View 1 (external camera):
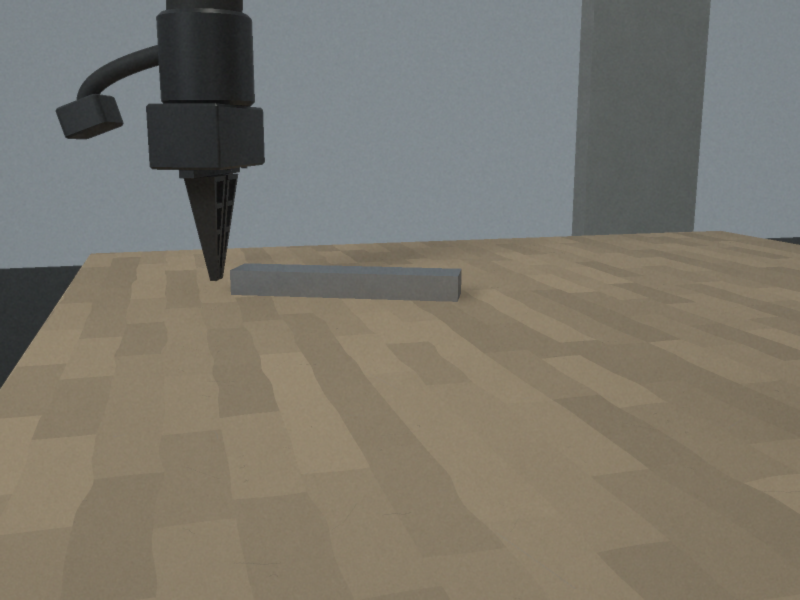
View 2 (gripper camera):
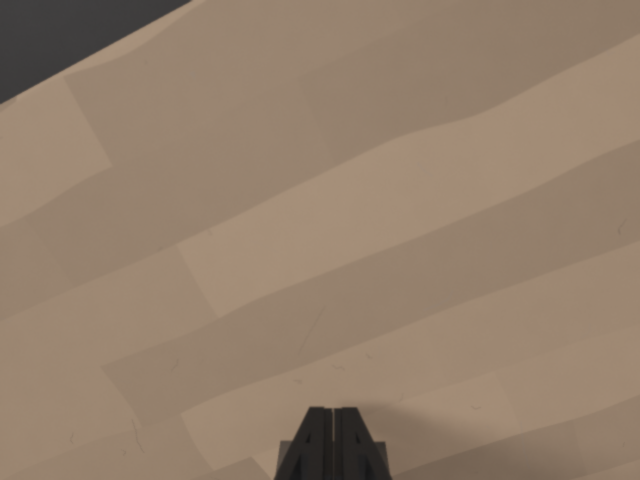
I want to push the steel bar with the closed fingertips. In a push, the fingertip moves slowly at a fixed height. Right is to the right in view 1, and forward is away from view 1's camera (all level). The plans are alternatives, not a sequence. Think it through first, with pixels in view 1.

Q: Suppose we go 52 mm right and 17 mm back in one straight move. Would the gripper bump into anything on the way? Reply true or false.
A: Path of the gripper's tip: (216, 279) to (281, 283)
Height above the table: 8 mm to 8 mm
After 15 mm, a finger hits the steel bar at (240, 265).
Answer: true

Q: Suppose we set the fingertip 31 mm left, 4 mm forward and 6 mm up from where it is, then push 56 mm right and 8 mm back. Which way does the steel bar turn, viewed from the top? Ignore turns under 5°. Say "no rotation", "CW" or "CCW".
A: Center of mass: (346, 281)
Path: (177, 270) to (249, 272)
The line of the push goes through the center of mass.
That leaves almost no lever to turn it.
Answer: no rotation

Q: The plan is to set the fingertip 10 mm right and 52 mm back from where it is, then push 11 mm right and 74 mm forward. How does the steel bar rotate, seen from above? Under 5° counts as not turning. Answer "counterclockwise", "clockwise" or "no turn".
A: Center of mass: (346, 281)
Path: (214, 293) to (249, 274)
Looking along the push, its line passes 83 mm left of the center of mass.
Pushing on the left turns it clockwise.
Answer: clockwise

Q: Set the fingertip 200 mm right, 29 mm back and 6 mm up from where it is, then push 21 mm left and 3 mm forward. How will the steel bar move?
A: Center of mass: (346, 281)
Path: (483, 278) to (454, 277)
Looking along the push, its line passes 1 mm right of the center of mass.
That leaves almost no lever to turn it.
Answer: It slides along with almost no turn.

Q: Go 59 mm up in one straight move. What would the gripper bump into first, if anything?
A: Path of the gripper's tip: (216, 279) to (213, 202)
Height above the table: 8 mm to 67 mm
Nothing is in the way.
Answer: Nothing
